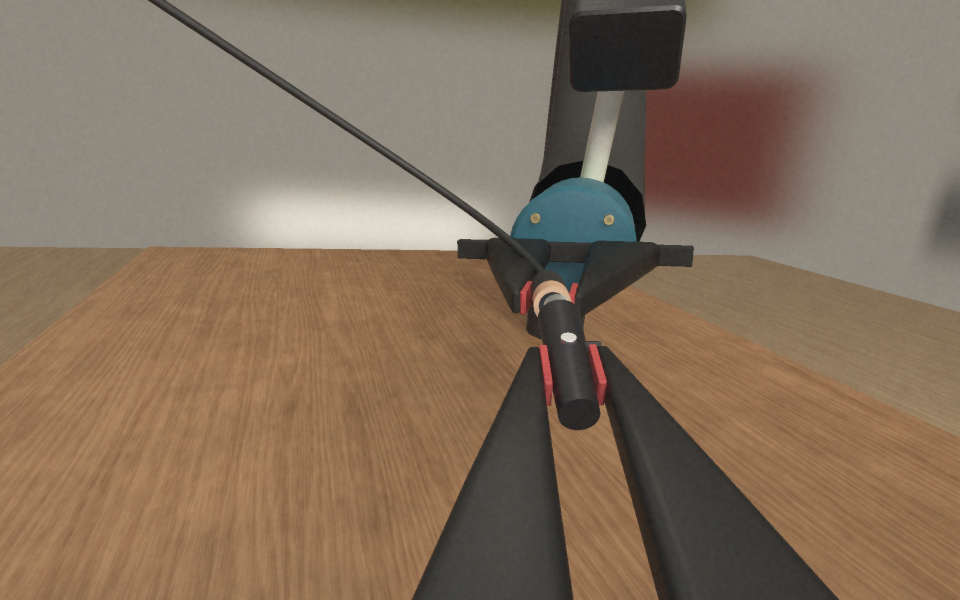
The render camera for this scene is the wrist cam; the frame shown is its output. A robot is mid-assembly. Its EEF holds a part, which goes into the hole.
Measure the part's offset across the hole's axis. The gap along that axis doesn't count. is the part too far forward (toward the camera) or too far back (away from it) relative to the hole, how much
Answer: too far forward, 2 mm
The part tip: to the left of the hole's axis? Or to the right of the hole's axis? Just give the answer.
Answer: Right
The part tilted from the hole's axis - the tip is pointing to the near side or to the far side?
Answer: Near side
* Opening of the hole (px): (552, 305)
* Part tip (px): (556, 304)
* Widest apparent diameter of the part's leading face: 26 px
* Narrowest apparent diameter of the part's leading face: 21 px
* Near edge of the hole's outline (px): (549, 292)
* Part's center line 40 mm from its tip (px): (574, 391)
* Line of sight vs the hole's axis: 17°
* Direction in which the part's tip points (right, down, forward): [0.00, -0.52, 0.85]
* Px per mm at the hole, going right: 3.2
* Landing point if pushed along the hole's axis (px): (554, 299)
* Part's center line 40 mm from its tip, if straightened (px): (570, 353)
